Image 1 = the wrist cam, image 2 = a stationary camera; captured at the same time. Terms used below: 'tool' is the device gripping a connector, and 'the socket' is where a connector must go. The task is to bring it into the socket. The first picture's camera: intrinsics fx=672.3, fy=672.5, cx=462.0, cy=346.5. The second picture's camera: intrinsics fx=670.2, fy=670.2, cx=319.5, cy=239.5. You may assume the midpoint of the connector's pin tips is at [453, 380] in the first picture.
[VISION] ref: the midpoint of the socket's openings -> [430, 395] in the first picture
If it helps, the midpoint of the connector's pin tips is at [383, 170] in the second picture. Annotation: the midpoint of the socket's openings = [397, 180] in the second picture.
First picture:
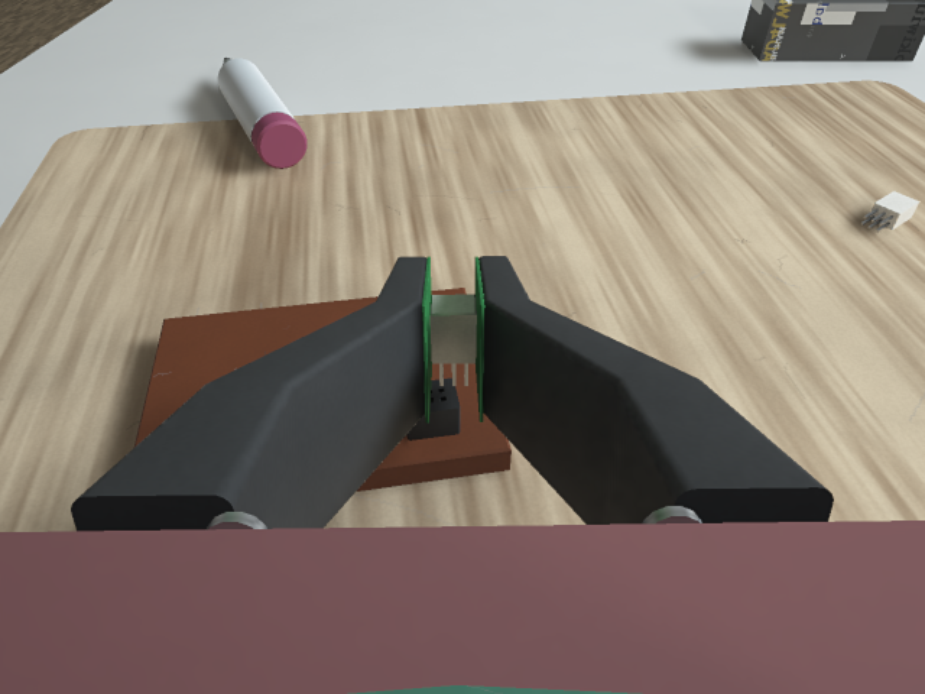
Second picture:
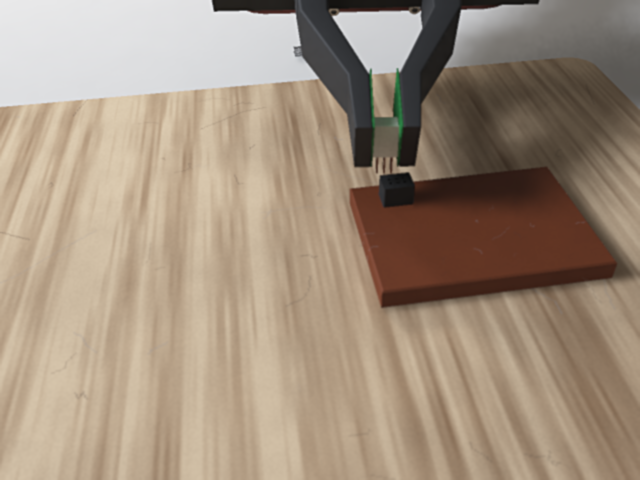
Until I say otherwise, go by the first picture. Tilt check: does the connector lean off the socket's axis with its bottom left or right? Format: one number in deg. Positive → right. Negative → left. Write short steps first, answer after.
Bottom at [453, 380]
20 mm back along its center line: [453, 305]
If it were straight, that would be at [453, 305]
The difference has a component of 0.2 px left
At about 5.34 px/mm, that's 0.2 / 5.34 = 0.0 mm
Its back end leans asin(0.0 / 20) = 0° that way
=> 0
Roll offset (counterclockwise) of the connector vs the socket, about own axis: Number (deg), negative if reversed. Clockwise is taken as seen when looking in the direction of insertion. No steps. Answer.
-9
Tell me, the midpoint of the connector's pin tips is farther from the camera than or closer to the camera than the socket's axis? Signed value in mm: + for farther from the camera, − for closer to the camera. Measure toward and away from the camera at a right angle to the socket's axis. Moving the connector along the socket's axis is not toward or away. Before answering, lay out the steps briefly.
The first picture: bottom at [453, 380], socket at [430, 395]
The second picture: bottom at [383, 170], socket at [397, 180]
Let g be the gap along the axis, d the offset away from the first picture's camera, and s the offset to the right in the first picture
s ≈ 5.0 mm
In the first picture it looks 3.0 mm out along the axis: 0.68 g + 0.73 d - 0.02 s = 3.0
In the second picture it looks 3.2 mm out along the axis: 0.81 g - 0.57 d - 0.08 s = 3.2
Solving: g = 4.5 mm, d = 0.1 mm
=> +0.1
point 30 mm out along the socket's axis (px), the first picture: [425, 282]
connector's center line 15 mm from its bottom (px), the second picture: [385, 134]
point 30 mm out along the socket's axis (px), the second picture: [401, 107]
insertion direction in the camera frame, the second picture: [0.03, 0.76, 0.65]
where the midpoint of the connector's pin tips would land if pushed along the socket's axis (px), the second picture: [383, 180]
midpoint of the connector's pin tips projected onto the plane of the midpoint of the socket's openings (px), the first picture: [454, 394]
